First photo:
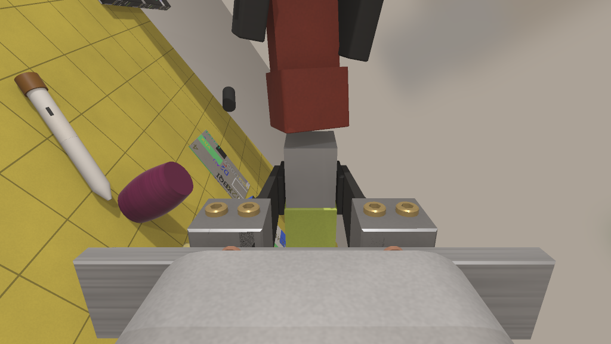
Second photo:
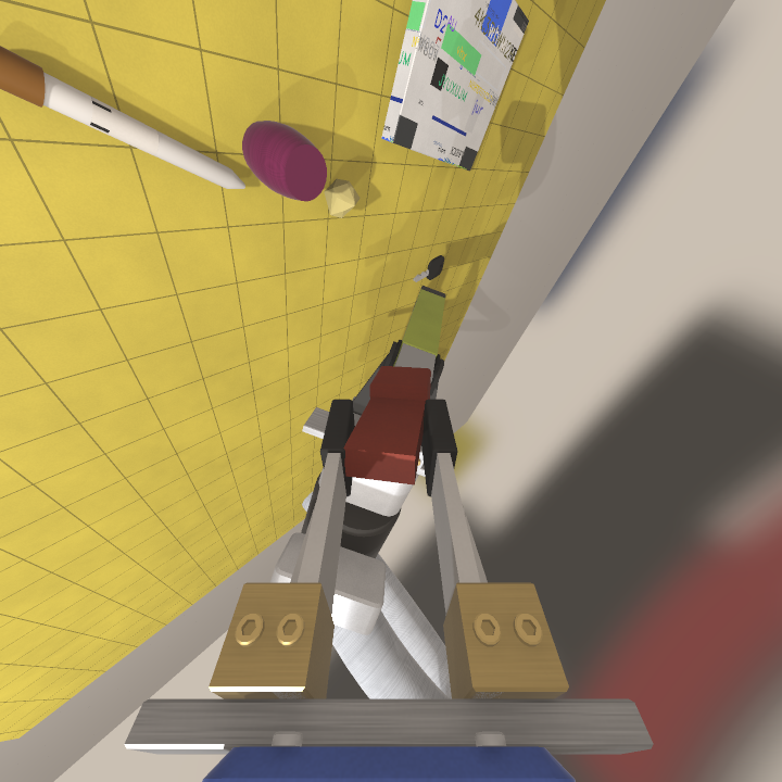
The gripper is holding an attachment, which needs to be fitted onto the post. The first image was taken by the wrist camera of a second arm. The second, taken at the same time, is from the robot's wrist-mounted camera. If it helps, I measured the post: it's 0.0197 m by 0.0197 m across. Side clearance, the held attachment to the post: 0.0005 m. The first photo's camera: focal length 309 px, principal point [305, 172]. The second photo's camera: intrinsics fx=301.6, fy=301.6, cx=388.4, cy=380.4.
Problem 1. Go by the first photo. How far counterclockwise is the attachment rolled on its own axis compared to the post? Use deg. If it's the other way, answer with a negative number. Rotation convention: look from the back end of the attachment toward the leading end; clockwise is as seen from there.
+20
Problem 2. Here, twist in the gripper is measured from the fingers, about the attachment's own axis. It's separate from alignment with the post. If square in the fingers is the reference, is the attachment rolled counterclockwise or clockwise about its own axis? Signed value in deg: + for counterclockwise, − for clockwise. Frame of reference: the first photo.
+1
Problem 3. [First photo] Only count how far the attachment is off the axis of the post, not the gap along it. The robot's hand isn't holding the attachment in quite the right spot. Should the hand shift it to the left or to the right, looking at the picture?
It should shift it to the right.
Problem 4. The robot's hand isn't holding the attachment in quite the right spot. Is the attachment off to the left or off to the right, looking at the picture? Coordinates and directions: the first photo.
It's off to the left.
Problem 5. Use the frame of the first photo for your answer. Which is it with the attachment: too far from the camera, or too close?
Too far from the camera, 2.0 mm.
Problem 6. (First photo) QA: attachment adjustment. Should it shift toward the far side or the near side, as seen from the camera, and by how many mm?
Near side, 2.0 mm
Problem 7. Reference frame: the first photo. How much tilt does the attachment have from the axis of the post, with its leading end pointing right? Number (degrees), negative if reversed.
+3
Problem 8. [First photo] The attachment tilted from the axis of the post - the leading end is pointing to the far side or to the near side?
Near side
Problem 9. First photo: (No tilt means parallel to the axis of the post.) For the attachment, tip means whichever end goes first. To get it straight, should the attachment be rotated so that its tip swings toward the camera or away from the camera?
Away from the camera
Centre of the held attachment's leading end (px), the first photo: [307, 126]
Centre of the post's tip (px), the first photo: [310, 139]
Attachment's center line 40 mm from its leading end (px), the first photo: [301, 14]
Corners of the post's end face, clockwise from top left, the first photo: [286, 131], [333, 130], [337, 148], [283, 148]
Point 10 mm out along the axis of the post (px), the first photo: [310, 114]
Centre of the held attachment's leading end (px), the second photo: [405, 390]
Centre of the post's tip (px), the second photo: [407, 388]
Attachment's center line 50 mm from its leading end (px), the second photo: [384, 450]
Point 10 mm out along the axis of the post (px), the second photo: [404, 400]
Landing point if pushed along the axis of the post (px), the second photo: [406, 384]
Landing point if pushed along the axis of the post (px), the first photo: [307, 137]
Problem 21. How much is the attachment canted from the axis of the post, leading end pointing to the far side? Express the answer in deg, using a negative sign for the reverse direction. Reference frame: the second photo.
+10
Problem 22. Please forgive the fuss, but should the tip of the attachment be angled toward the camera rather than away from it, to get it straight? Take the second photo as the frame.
Yes
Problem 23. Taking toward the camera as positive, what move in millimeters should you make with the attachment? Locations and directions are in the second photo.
-2.1 mm
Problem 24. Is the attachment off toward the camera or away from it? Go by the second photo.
toward
